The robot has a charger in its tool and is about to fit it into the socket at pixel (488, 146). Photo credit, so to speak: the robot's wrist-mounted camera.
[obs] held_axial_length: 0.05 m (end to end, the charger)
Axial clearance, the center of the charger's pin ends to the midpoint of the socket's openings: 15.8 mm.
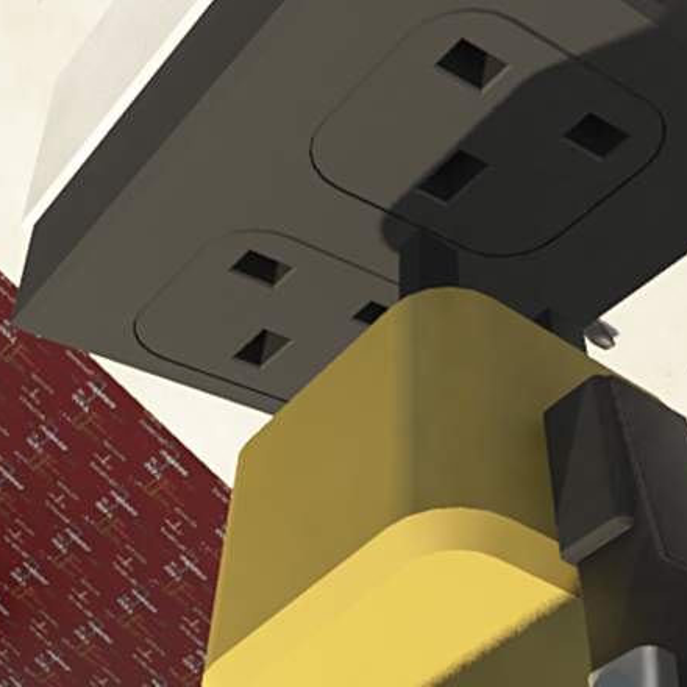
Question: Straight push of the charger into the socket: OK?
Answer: Not yet. Tilt the charger's tail end 3 deg right and 9 deg farther from the camera, pivoting on its tip. Shift the charger 8.7 mm right and 17.2 mm closer to the camera. Then slide it straight in.
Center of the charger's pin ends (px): [447, 326]
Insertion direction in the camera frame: [-0.06, -0.70, 0.71]
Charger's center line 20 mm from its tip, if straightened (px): [462, 460]
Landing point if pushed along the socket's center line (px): [437, 237]
